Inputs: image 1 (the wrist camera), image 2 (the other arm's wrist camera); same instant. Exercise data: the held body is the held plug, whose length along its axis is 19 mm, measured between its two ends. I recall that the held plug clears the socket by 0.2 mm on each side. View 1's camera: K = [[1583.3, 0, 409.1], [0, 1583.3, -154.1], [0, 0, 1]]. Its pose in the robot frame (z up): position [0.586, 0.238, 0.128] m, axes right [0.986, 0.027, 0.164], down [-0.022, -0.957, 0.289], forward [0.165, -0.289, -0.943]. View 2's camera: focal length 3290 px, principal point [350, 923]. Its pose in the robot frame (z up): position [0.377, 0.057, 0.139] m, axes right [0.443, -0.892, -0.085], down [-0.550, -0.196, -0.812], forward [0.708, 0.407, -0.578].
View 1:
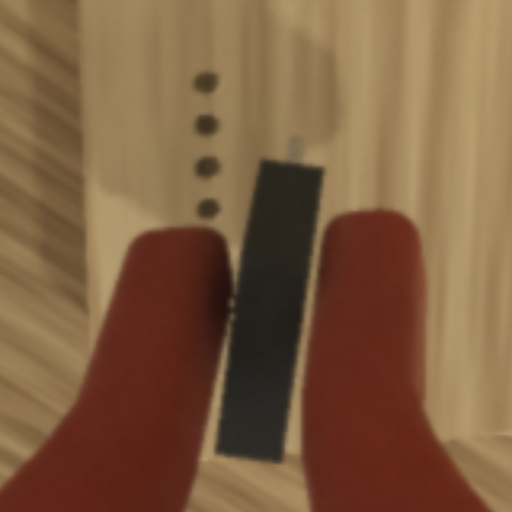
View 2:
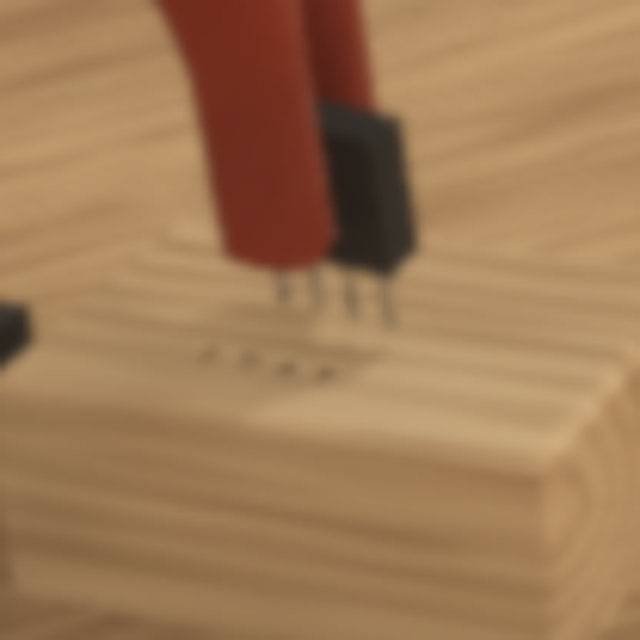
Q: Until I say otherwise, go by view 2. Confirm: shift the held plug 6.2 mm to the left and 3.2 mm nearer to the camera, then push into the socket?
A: No. Swing the held plug's back end 3° to the right and 10° further from the camera, pivoting on its tip. Twist it 7° anticlockwise, as seen from its back end. Then make that move, and guide it straight in.
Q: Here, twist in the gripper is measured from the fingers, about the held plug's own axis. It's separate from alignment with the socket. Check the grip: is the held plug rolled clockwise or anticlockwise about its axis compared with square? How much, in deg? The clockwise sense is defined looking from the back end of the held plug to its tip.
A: clockwise, 15°
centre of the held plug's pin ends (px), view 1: [288, 206]
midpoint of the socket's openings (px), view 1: [207, 147]
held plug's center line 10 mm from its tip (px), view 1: [275, 284]
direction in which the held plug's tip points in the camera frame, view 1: [0.02, -0.32, 0.95]
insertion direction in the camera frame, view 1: [-0.16, -0.29, 0.94]
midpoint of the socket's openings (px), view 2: [266, 362]
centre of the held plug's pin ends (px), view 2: [337, 310]
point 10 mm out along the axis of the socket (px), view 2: [254, 249]
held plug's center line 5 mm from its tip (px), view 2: [329, 259]
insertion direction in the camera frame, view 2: [0.08, 0.81, 0.58]
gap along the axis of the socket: 2.6 mm
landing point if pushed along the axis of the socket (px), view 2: [340, 338]
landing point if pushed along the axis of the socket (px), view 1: [285, 189]
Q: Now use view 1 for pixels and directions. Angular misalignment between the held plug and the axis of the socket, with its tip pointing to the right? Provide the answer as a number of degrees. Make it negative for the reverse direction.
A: 11
